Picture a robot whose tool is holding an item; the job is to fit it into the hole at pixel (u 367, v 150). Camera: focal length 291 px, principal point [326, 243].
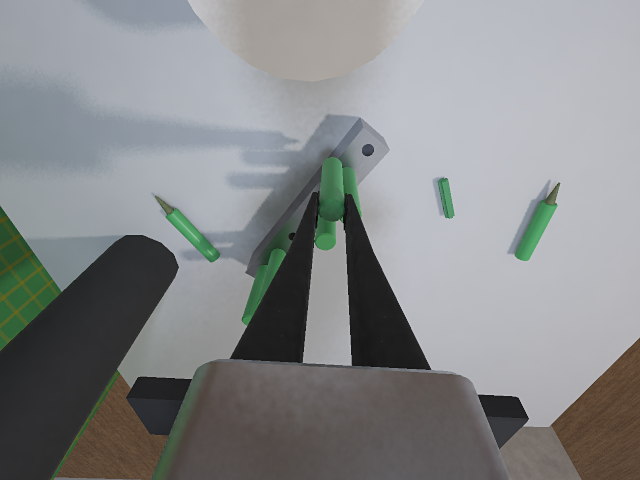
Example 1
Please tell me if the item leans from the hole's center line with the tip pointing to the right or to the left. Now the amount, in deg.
0°

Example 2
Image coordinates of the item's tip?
[332, 157]

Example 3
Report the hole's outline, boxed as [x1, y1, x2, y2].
[361, 143, 374, 156]

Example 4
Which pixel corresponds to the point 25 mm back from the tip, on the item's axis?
[332, 168]

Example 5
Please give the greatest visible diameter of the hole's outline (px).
13 px

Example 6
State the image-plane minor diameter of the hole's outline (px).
12 px

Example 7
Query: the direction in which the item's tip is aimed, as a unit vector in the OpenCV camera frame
[0.02, -0.58, 0.81]

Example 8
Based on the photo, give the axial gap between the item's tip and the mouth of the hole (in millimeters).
1.3 mm

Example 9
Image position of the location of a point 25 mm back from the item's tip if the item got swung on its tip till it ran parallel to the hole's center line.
[332, 168]

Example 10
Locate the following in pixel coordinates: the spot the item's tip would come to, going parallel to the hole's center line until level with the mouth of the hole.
[332, 156]
